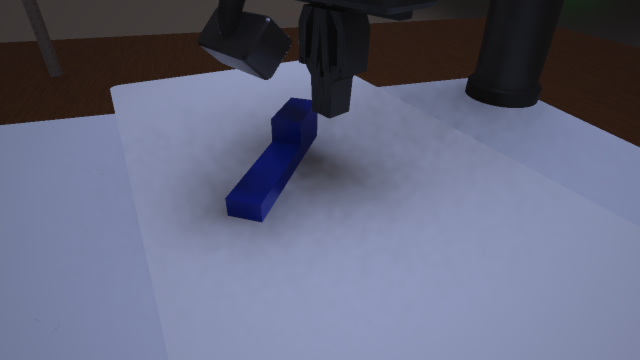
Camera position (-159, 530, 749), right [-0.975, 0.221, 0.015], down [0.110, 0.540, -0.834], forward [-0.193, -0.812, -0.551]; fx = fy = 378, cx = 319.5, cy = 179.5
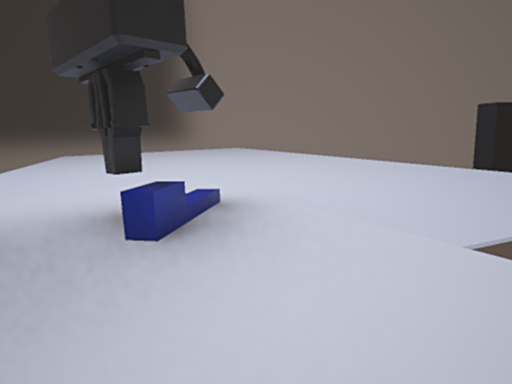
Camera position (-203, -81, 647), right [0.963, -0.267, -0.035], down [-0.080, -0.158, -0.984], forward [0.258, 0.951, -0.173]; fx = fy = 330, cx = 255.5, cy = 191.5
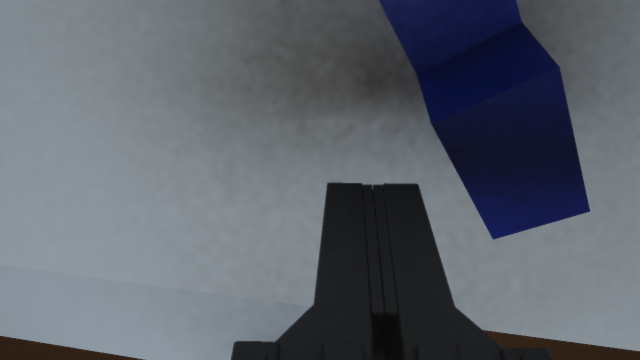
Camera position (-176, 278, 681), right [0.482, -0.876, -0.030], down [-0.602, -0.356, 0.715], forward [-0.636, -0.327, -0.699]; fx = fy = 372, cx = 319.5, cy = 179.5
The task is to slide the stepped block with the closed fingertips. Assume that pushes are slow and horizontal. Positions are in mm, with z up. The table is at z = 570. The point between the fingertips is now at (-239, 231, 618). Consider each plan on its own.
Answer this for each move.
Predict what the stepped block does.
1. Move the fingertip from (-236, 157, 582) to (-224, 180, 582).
It slides along with almost no turn.
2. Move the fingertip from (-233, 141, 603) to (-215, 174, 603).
It slides along with almost no turn.
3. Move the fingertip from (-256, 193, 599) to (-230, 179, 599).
It slides, and turns counterclockwise by about 15° (seen from above).
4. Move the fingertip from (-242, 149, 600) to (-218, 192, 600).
It slides along with almost no turn.
